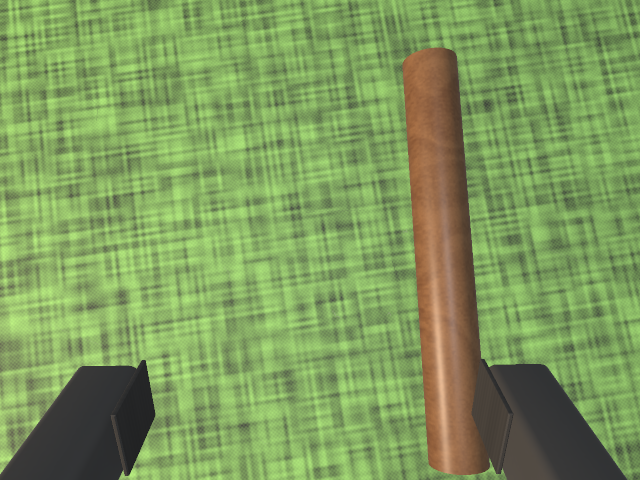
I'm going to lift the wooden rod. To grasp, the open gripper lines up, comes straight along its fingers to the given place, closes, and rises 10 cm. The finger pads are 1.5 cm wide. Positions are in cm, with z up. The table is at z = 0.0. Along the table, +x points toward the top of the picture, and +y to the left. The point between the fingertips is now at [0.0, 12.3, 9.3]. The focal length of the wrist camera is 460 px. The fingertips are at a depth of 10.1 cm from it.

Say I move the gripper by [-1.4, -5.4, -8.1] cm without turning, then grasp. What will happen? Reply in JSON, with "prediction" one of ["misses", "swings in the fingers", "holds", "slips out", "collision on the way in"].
{"prediction": "holds"}

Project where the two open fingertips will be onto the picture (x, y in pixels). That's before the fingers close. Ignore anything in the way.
[364, 385] and [545, 384]

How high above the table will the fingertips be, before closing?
1.1 cm

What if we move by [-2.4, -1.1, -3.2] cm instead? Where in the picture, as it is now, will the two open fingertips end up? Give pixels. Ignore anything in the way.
[225, 453] and [478, 452]

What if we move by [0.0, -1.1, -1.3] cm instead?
[214, 377] and [500, 376]
